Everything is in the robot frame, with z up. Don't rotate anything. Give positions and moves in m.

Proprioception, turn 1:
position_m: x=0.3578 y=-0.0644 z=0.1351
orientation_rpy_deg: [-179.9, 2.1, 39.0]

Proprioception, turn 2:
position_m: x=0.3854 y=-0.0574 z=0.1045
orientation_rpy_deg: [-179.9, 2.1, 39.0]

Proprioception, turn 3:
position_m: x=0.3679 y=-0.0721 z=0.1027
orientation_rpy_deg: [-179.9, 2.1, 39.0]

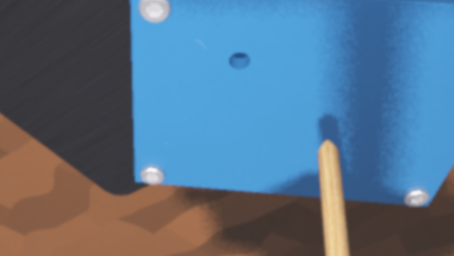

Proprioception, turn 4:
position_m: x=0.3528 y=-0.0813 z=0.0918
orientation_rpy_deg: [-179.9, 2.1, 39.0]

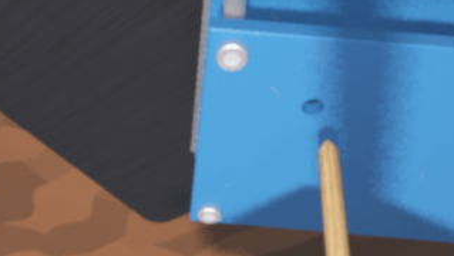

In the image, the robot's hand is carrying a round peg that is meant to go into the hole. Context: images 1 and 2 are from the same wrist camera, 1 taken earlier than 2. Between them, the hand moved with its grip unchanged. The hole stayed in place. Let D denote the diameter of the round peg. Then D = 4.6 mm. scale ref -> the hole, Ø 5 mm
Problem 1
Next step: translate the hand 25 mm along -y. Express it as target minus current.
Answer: x=0.0000 y=-0.0250 z=0.0000
